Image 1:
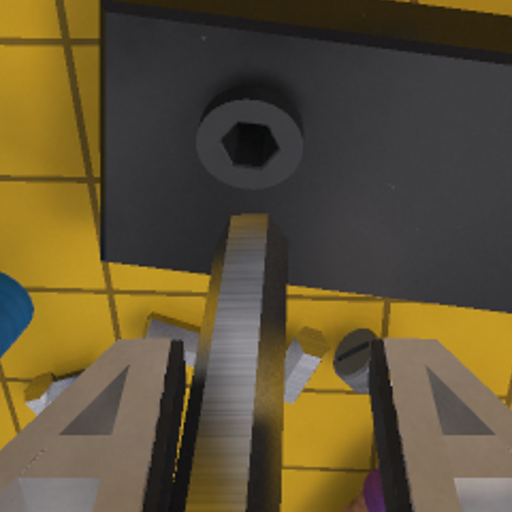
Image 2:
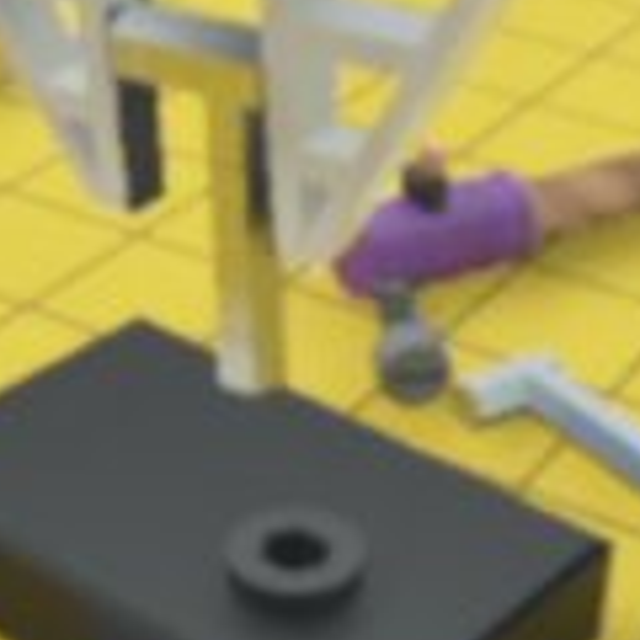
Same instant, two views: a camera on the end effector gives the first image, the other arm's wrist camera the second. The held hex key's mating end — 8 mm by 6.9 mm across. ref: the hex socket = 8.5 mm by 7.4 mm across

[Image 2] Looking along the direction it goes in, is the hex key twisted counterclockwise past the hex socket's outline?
Yes.

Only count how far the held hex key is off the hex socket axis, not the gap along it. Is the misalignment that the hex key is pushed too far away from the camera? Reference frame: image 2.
No

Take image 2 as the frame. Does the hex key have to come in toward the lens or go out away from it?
out

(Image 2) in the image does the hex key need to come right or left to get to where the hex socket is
right

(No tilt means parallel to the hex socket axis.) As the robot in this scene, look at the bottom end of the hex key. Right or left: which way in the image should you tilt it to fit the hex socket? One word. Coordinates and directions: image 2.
left

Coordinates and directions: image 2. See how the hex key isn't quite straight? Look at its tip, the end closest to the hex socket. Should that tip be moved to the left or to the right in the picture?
Left
